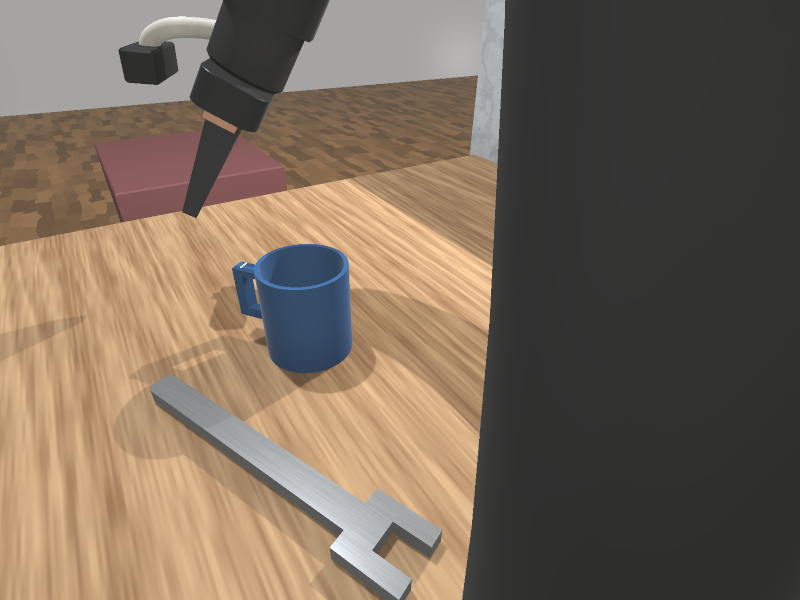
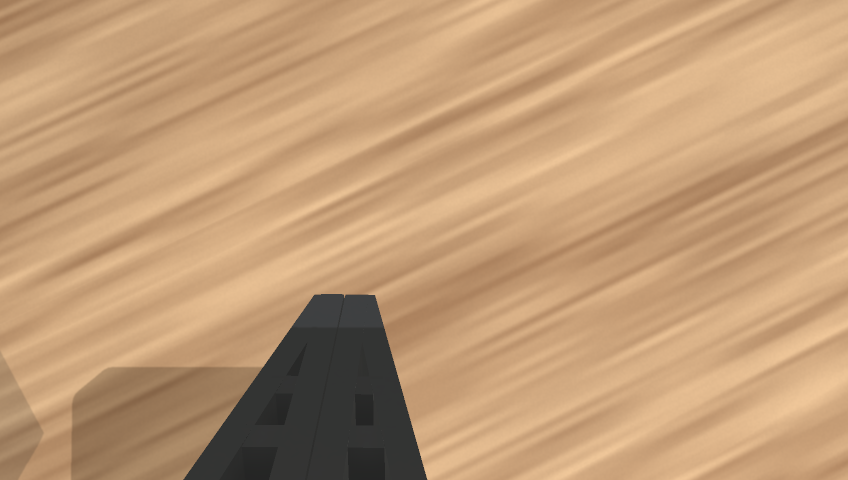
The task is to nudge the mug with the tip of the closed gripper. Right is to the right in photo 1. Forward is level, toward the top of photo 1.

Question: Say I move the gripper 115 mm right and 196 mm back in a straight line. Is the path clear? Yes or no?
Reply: Yes
